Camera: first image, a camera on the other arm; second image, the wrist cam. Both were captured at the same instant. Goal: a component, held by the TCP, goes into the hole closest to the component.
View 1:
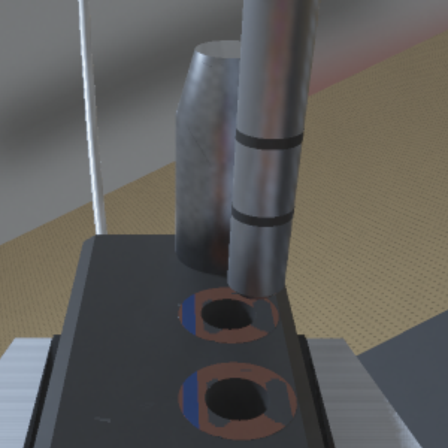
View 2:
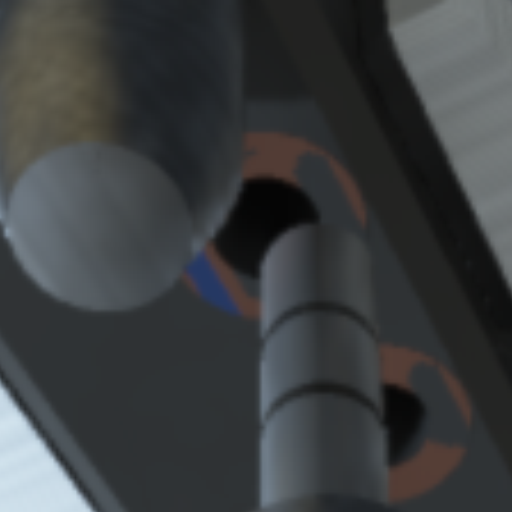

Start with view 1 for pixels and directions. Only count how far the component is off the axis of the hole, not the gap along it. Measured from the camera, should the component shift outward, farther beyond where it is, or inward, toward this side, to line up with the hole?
Outward
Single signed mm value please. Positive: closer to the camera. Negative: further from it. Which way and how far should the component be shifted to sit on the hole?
-1.0
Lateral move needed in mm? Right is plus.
-2.9 mm
